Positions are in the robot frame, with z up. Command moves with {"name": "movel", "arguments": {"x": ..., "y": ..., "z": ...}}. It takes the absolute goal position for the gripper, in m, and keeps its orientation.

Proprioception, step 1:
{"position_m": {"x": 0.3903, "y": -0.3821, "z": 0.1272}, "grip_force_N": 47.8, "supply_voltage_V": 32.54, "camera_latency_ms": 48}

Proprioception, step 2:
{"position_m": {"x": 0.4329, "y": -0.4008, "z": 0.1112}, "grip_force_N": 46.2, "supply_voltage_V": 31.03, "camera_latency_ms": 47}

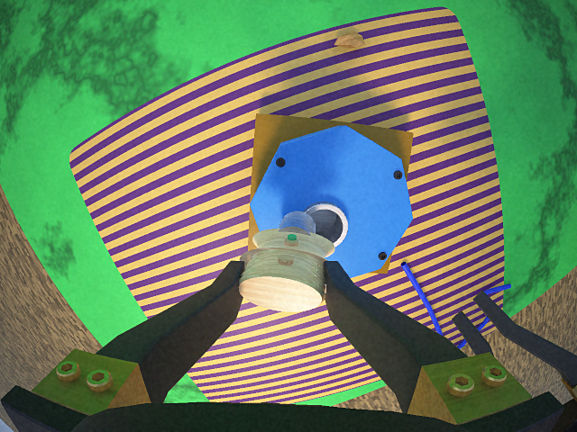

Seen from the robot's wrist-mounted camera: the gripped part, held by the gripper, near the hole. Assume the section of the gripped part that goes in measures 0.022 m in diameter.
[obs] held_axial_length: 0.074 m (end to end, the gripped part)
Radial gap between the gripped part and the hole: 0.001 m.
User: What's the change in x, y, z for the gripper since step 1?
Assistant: {"x": 0.0426, "y": -0.0187, "z": -0.0160}
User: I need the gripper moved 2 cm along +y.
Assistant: {"name": "movel", "arguments": {"x": 0.4329, "y": -0.3808, "z": 0.1112}}
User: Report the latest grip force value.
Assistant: 46.2 N
